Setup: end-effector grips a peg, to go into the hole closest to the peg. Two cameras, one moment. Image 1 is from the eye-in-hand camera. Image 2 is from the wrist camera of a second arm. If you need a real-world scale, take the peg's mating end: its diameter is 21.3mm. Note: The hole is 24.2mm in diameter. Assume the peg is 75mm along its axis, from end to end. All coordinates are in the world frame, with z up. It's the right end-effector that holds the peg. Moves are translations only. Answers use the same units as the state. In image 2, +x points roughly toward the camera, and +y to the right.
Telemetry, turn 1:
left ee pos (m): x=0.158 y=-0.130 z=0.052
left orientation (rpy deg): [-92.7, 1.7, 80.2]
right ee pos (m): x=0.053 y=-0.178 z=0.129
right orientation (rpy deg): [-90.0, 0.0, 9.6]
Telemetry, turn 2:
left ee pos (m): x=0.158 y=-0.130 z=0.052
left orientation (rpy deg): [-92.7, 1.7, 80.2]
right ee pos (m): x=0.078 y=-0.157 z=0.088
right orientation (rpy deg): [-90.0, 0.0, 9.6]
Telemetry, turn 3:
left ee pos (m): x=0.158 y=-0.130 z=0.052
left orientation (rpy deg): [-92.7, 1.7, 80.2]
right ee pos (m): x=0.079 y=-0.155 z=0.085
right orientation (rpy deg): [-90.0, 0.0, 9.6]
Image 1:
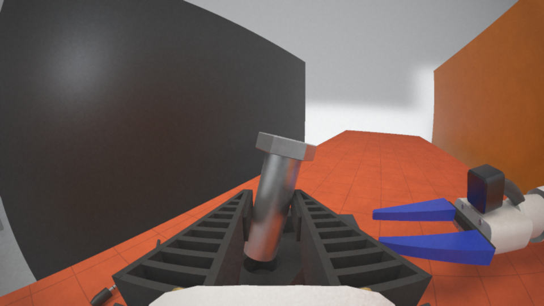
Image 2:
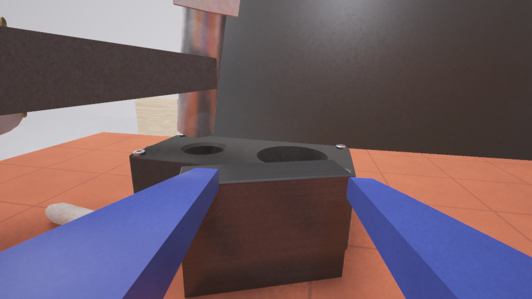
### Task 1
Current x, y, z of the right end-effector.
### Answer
x=0.079 y=-0.155 z=0.085
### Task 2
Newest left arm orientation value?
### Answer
[-92.7, 1.7, 80.2]
